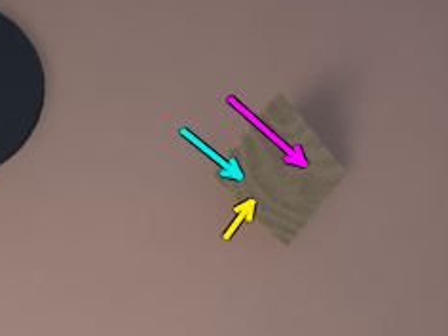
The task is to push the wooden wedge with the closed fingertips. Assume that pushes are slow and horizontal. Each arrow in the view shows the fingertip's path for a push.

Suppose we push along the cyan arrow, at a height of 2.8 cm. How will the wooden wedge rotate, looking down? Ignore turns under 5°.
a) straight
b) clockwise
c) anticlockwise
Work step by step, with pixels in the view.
The push goes from (183, 131) to (239, 176).
In the view, it goes mostly right.
The center of mass is at (271, 168). Projected to the push's height, it's at (271, 161).
The push's line passes below the center of mass.
Pushing right, below the center of mass, turns it counterclockwise.
Answer: c
